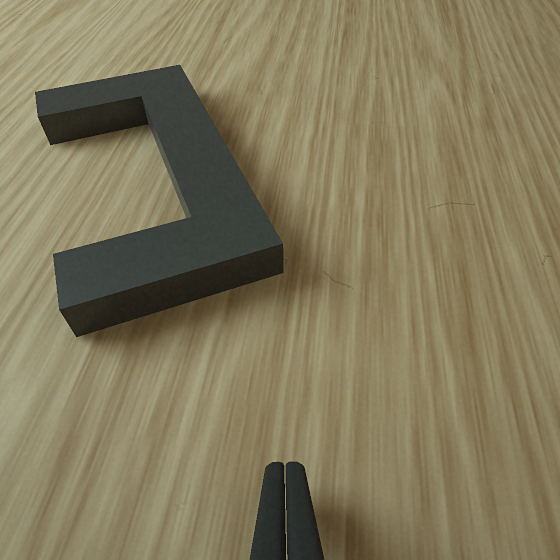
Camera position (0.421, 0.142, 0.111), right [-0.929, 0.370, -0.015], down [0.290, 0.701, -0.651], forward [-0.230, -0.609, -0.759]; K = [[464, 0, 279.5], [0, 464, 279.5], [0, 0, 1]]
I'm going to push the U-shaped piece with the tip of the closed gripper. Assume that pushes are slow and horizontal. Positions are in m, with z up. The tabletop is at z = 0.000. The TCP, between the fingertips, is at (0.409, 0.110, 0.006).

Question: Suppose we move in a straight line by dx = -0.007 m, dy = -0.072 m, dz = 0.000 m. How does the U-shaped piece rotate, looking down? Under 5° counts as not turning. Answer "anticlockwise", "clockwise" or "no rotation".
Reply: no rotation

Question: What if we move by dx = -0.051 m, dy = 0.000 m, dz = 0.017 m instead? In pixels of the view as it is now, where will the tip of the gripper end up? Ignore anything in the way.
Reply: (501, 356)
